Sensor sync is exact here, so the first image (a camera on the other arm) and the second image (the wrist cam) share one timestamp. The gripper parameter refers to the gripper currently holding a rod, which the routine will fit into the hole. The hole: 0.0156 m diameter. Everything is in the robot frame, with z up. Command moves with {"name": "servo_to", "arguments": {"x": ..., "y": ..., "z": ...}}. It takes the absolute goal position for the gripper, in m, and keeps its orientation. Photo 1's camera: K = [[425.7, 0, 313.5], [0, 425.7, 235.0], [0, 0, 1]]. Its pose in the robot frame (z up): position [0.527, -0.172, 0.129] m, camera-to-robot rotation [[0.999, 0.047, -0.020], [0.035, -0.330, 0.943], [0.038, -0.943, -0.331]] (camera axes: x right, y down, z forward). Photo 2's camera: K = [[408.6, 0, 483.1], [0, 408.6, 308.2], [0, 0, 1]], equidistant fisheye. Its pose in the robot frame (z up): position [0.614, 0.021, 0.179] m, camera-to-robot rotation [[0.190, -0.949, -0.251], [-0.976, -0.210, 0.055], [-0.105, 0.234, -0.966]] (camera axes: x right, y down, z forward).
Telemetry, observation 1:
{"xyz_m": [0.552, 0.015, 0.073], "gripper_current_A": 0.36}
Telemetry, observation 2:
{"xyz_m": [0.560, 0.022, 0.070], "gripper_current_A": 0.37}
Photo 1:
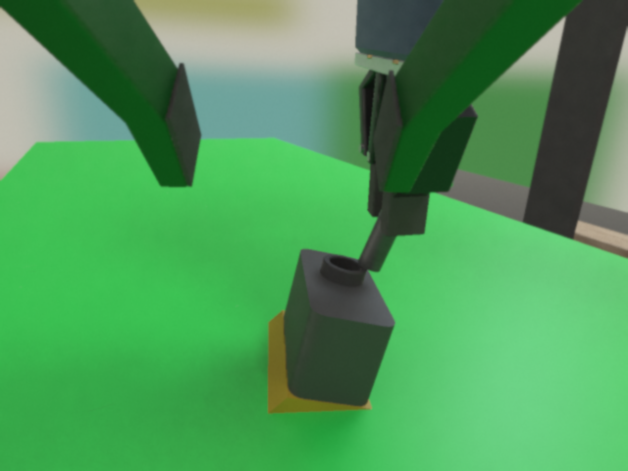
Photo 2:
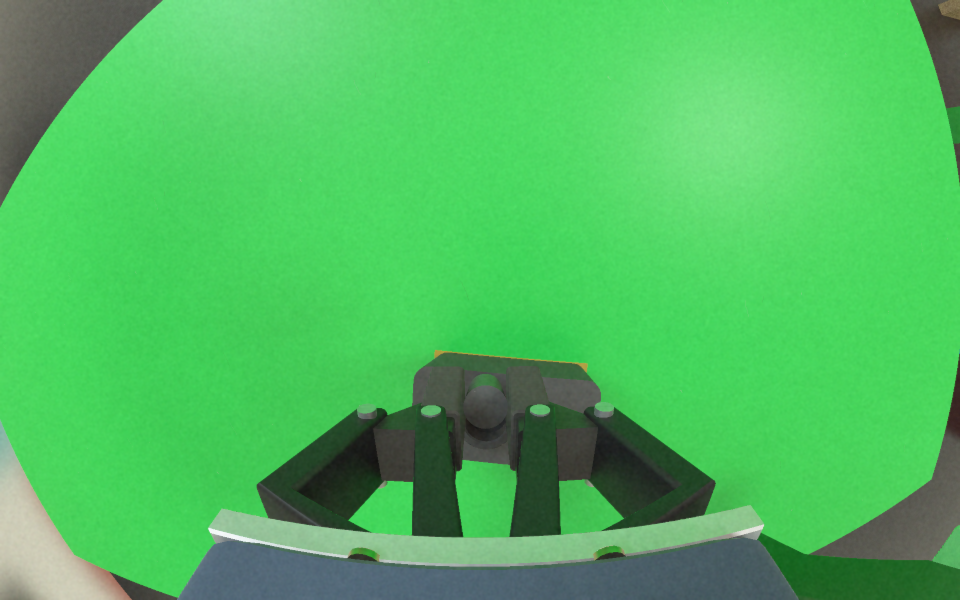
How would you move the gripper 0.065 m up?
{"name": "servo_to", "arguments": {"x": 0.560, "y": 0.022, "z": 0.135}}
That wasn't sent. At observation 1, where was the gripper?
[0.552, 0.015, 0.073]
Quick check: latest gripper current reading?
0.37 A
